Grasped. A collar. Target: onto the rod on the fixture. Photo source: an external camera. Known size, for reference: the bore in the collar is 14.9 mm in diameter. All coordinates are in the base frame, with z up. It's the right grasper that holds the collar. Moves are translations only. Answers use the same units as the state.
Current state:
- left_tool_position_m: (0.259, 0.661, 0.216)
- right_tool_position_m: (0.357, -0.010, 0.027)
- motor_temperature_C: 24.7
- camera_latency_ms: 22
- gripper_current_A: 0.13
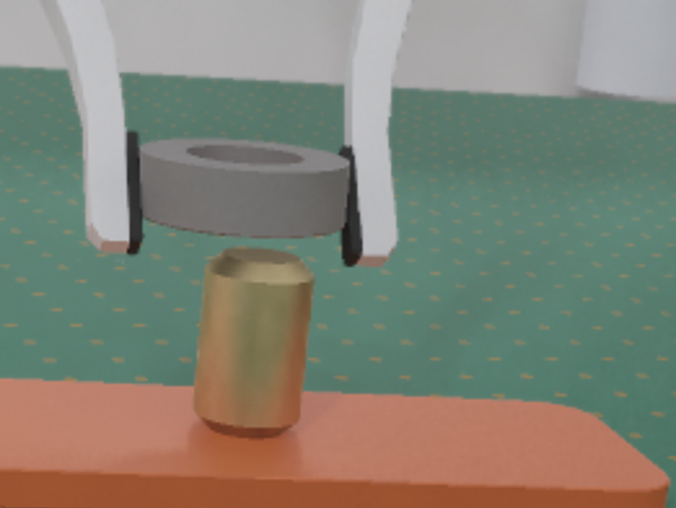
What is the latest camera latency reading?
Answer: 22 ms
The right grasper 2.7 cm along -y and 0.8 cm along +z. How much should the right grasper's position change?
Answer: (0.000, -0.027, 0.008)
